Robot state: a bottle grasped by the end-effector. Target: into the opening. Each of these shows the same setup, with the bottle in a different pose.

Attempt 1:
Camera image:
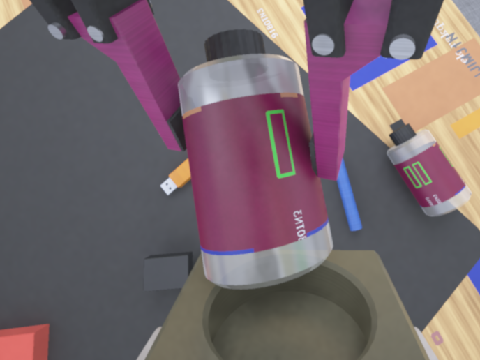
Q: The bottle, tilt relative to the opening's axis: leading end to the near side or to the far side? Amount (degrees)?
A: Near side, 14 deg
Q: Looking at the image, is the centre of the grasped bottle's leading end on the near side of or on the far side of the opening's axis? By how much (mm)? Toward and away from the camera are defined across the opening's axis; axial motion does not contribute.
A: Far side, 6.6 mm
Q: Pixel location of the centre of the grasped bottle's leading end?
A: (271, 260)
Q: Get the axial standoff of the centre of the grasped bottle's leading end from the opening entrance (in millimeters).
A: 9.7 mm

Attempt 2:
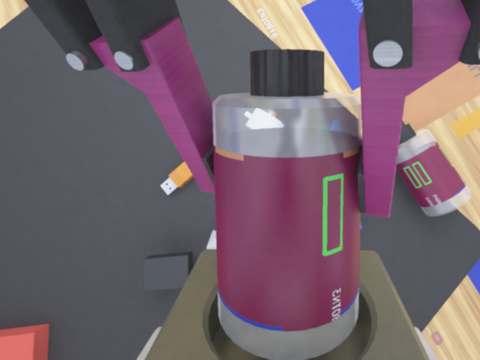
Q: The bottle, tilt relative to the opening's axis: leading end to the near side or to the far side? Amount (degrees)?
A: 0 deg
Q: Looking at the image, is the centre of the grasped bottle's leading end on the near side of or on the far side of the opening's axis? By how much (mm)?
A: Near side, 0.9 mm
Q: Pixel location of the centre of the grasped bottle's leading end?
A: (288, 303)
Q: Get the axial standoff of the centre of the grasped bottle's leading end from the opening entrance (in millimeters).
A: 0.2 mm

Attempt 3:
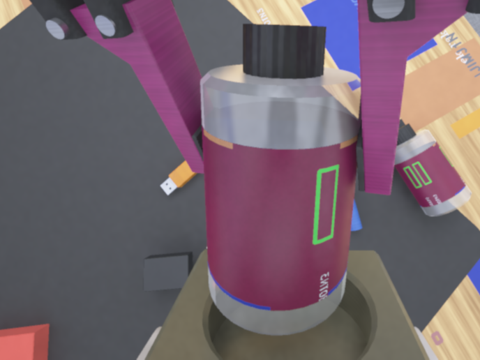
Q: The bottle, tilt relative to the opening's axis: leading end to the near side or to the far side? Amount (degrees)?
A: Far side, 9 deg
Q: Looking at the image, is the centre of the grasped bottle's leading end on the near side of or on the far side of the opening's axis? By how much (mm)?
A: Far side, 2.5 mm
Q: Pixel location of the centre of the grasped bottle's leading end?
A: (277, 275)
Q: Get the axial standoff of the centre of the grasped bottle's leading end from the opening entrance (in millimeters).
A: 7.3 mm

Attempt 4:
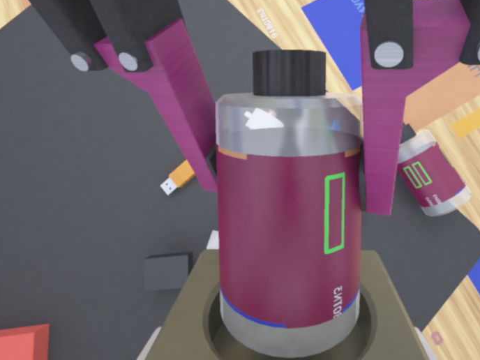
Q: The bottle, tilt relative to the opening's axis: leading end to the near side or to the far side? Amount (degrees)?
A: 0 deg
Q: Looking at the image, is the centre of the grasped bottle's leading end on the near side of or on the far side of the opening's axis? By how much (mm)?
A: 0.0 mm
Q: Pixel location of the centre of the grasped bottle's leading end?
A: (289, 301)
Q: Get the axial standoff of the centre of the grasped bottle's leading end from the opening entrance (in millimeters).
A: 0.1 mm

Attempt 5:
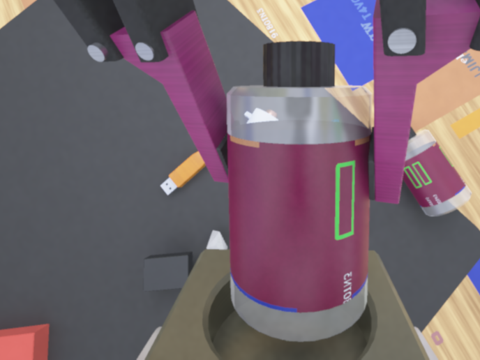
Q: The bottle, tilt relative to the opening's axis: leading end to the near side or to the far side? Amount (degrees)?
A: 0 deg
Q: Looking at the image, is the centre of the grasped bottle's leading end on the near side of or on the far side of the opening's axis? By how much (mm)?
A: Far side, 2.1 mm
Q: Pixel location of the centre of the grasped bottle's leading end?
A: (298, 290)
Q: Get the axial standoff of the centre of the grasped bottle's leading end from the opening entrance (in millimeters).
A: 2.6 mm

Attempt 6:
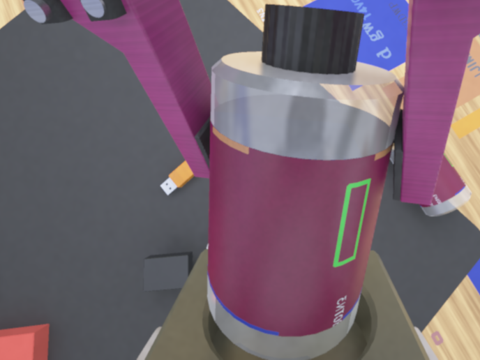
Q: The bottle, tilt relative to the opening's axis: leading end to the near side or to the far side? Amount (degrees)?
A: Far side, 12 deg
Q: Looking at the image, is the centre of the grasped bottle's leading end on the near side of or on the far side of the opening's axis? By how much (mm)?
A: Near side, 6.1 mm
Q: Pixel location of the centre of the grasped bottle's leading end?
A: (282, 286)
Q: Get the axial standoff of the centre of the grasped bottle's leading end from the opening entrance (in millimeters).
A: 9.6 mm

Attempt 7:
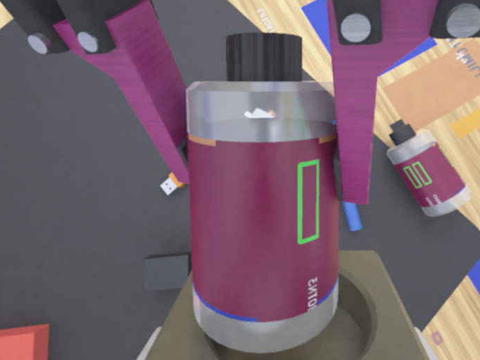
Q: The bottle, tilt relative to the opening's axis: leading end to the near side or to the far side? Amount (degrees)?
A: 0 deg
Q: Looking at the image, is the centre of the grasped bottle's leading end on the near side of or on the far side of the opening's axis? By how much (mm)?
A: Near side, 2.4 mm
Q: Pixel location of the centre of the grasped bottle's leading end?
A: (266, 296)
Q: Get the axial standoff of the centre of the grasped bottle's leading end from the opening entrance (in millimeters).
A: 4.0 mm

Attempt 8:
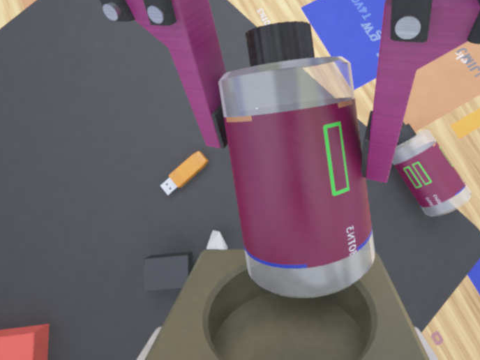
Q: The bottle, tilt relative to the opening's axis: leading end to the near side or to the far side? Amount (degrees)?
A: Near side, 2 deg
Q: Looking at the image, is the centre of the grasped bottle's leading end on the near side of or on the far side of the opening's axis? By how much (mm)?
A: Far side, 8.6 mm
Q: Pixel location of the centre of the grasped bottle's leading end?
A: (310, 258)
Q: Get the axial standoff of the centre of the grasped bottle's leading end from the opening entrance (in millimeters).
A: 9.2 mm
